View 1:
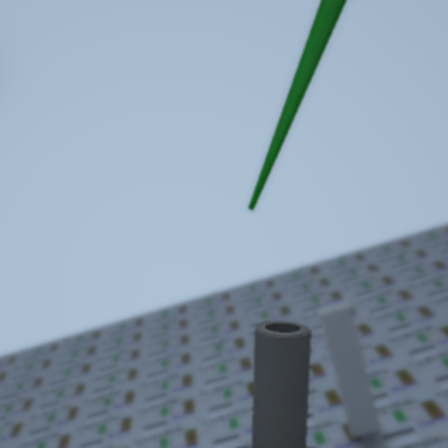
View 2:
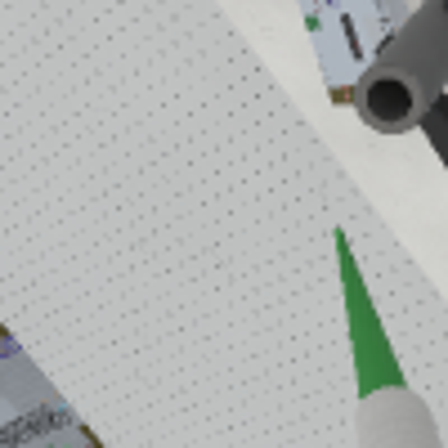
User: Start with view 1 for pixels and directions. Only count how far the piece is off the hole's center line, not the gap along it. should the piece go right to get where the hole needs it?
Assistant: yes
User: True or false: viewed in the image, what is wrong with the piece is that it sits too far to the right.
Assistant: False
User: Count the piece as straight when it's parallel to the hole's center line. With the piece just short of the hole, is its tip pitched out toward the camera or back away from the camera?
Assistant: Back away from the camera
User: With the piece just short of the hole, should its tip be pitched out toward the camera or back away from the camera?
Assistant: Out toward the camera
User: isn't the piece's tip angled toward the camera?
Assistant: no
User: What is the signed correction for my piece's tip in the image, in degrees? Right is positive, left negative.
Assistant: 20°
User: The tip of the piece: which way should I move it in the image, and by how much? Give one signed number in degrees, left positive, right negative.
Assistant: -20°
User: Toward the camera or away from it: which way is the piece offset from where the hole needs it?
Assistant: Toward
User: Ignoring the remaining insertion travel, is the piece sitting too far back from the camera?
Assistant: No.
